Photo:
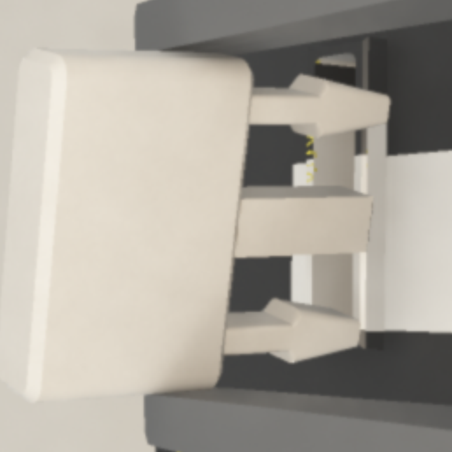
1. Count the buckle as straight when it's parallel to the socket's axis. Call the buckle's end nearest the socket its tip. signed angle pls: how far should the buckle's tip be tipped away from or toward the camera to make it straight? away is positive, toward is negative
+6°
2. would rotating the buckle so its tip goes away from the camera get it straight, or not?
yes
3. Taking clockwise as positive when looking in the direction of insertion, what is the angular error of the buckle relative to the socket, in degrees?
14°
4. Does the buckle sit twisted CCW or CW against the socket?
It sits twisted 14° CW.
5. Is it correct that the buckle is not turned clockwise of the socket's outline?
No
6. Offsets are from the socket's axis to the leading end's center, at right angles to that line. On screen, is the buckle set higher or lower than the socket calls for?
lower
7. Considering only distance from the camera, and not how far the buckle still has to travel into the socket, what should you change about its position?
Move it farther from the camera
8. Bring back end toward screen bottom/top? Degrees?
Toward screen top, 4°
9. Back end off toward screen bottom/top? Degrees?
Toward screen bottom, 4°
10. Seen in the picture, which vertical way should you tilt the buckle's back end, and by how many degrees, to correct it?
Up, 4°
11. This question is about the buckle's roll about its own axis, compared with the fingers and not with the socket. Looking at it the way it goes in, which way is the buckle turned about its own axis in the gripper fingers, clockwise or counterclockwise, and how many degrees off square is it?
14° clockwise
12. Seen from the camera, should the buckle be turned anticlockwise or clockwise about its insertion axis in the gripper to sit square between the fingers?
Anticlockwise
